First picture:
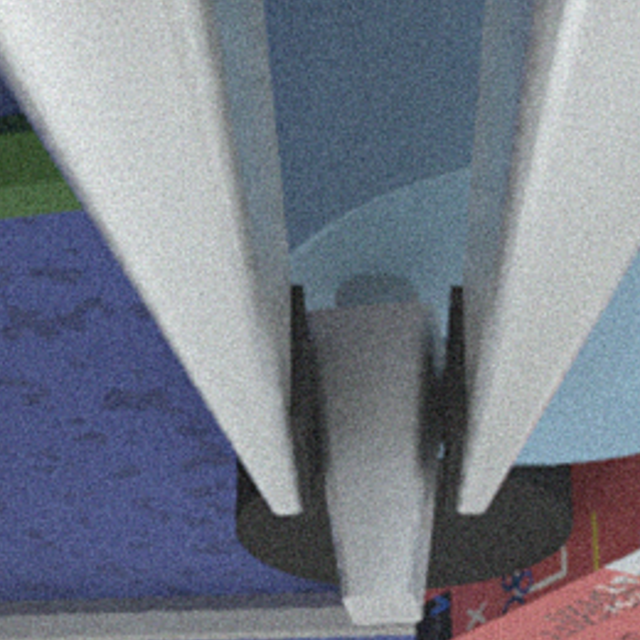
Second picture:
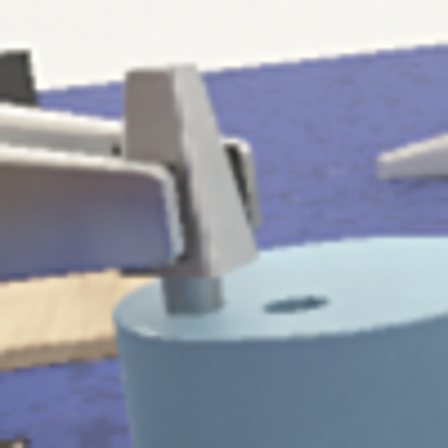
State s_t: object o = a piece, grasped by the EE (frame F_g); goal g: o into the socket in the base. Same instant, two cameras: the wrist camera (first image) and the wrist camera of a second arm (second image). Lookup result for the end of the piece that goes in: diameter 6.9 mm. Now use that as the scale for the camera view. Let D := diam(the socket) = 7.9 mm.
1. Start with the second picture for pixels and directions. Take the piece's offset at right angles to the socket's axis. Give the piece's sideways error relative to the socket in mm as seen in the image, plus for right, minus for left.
-11.3 mm
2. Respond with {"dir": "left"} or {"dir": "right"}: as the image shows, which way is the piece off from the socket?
{"dir": "left"}
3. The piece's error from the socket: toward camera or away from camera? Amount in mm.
Away from camera, 3.1 mm.
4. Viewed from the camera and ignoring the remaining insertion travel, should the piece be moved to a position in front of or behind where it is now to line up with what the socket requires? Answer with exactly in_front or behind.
in_front
